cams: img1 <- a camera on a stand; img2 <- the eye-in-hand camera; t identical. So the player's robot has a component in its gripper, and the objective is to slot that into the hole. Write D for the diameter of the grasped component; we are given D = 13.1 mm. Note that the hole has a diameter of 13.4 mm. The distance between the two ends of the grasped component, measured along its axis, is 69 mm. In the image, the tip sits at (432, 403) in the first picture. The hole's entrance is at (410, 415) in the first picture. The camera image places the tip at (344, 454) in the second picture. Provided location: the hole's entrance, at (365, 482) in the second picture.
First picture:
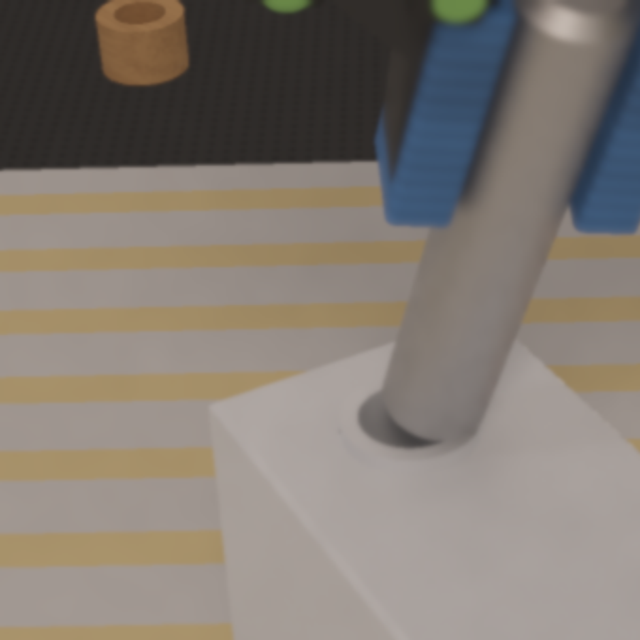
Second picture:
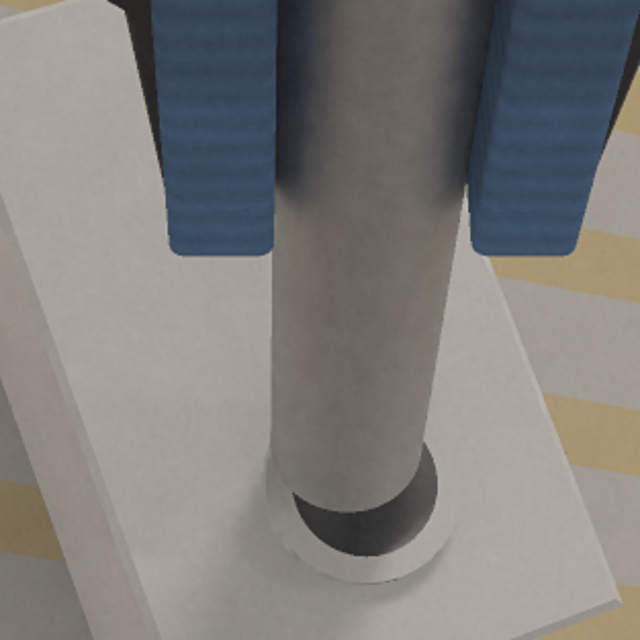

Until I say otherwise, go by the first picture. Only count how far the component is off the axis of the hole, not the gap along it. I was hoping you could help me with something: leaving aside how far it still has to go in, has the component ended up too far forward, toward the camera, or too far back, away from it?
forward
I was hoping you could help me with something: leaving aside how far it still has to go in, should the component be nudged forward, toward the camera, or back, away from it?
back
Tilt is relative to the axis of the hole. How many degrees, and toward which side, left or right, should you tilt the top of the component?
11 degrees, left
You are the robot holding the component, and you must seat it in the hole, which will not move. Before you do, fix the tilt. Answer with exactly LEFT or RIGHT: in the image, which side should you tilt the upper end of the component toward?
LEFT
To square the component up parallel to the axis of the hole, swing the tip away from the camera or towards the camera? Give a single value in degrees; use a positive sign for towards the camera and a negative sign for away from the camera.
+18
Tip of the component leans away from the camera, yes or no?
Yes
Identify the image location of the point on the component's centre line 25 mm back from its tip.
(476, 278)
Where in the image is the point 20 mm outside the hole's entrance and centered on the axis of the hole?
(407, 280)
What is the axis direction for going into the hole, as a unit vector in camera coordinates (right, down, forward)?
[0.03, 0.78, 0.62]
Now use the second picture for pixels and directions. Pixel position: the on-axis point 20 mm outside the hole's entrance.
(420, 447)
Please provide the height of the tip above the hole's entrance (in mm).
3.0
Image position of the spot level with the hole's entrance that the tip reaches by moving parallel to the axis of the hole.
(338, 459)
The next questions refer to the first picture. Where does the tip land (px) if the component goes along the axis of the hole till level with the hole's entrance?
(432, 423)
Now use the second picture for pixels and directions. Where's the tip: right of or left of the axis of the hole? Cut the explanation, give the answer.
left
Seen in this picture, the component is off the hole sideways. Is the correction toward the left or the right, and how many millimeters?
Toward the right, 2.4 mm
